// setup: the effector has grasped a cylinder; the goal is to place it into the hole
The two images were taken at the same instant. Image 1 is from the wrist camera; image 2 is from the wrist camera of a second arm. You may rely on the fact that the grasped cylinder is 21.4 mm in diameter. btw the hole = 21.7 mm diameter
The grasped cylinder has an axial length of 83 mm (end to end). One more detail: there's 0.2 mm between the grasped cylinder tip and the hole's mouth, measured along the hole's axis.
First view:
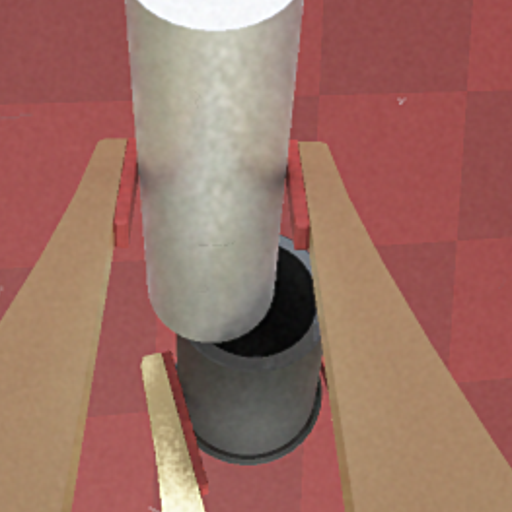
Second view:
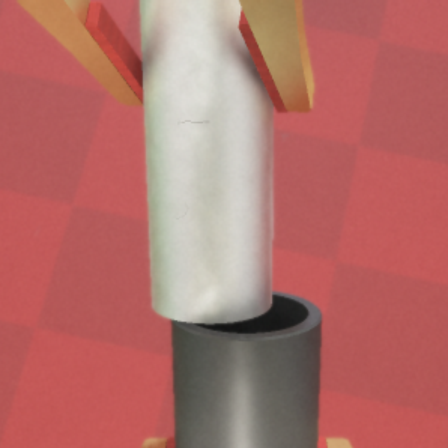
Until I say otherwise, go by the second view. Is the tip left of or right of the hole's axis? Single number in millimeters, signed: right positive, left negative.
-6.1

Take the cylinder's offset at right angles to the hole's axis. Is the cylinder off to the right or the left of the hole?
It's off to the left.

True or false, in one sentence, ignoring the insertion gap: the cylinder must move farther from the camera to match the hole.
False, it must not move farther from the camera.

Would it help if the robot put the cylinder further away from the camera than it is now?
No
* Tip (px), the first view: [210, 283]
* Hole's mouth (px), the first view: [253, 297]
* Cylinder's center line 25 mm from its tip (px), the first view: [211, 209]
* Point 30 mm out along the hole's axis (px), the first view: [259, 206]
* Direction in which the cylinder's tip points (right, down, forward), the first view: [0.00, 0.60, 0.80]
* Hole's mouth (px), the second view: [246, 311]
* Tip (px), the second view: [211, 303]
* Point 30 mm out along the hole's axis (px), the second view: [246, 137]
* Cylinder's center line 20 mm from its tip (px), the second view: [210, 191]
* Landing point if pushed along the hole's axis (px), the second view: [211, 304]
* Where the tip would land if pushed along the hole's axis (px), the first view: [210, 284]
